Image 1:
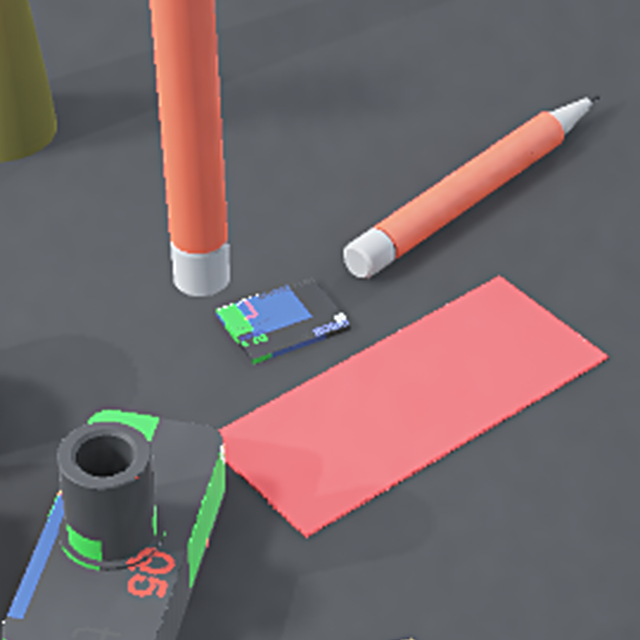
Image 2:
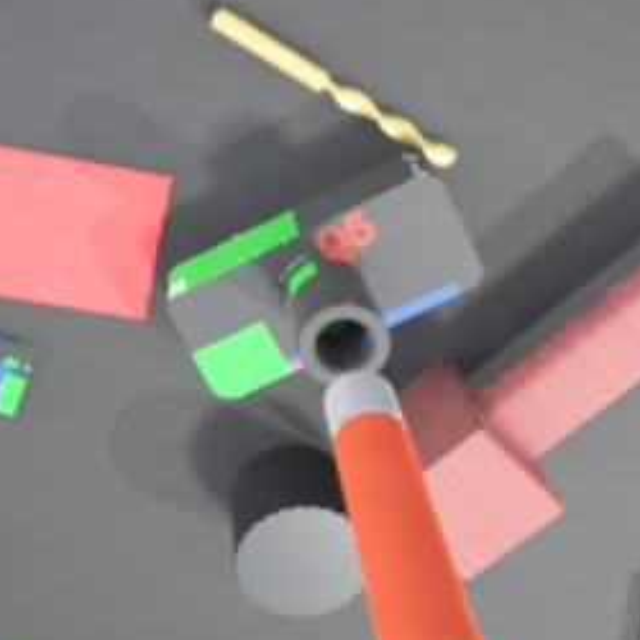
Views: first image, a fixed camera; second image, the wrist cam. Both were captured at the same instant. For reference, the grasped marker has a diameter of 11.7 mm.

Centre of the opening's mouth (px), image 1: (104, 453)
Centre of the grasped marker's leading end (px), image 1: (202, 282)
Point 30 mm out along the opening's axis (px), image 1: (95, 360)
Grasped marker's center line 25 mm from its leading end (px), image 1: (195, 183)
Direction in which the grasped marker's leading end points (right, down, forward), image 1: [0.05, 0.70, 0.71]
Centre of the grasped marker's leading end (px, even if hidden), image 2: (358, 396)
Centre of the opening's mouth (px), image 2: (343, 346)
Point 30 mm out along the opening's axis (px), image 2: (367, 418)
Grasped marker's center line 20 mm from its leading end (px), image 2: (381, 478)
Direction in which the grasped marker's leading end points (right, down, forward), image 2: [0.01, -0.37, 0.93]
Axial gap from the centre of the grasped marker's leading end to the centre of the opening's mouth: 61.4 mm
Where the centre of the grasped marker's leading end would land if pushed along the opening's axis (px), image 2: (311, 249)
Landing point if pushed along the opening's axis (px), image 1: (209, 483)

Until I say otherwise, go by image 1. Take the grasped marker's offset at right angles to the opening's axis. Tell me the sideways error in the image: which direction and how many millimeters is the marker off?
Right, 24.2 mm

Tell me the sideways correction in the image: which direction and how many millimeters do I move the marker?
Left, 24.2 mm

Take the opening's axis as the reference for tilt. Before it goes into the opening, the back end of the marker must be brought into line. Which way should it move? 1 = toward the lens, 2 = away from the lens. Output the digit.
1

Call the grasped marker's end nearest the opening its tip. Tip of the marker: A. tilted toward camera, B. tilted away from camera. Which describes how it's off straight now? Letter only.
A

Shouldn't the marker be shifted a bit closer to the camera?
No

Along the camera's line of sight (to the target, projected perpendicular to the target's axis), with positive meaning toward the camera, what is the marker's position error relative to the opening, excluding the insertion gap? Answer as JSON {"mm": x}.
{"mm": 12.2}

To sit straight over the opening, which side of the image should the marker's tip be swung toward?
Left

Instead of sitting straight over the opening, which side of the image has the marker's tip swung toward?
Right

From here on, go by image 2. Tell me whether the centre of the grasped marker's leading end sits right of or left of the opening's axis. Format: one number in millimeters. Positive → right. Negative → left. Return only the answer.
-0.4
